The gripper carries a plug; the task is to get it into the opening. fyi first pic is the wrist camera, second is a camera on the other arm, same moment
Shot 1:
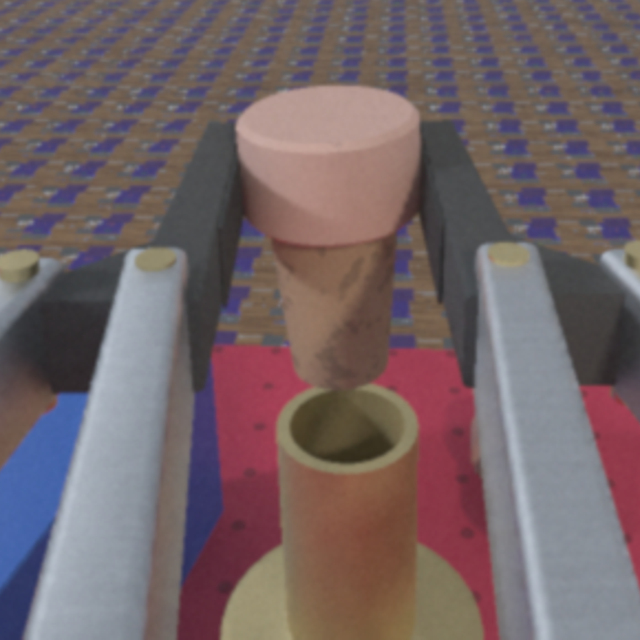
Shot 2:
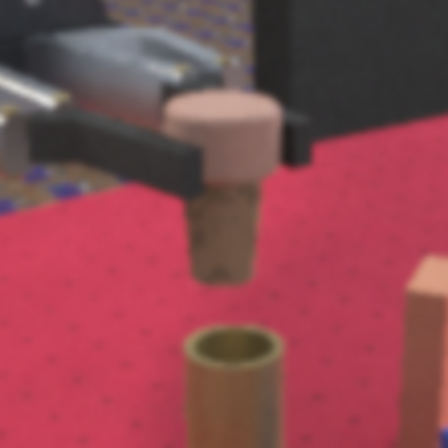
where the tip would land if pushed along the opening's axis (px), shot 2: (222, 337)
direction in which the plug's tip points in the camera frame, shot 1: [0.05, 0.94, 0.33]
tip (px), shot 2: (221, 275)
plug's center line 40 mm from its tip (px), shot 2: (222, 120)
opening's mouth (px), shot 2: (234, 345)
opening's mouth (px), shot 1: (347, 424)

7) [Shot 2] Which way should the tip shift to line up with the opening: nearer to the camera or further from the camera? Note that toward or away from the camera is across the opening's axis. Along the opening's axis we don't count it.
nearer

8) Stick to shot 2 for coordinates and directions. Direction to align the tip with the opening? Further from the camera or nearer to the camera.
nearer

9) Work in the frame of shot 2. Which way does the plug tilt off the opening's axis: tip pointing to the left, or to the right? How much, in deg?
left, 1°

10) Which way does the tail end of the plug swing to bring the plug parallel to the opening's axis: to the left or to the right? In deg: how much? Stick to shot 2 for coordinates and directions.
left, 1°
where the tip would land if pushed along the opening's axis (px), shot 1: (342, 445)
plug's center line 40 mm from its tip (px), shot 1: (328, 136)
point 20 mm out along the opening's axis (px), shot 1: (345, 326)
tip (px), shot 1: (340, 361)

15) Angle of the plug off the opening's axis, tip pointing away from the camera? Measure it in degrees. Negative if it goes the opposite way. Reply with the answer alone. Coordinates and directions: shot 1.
0
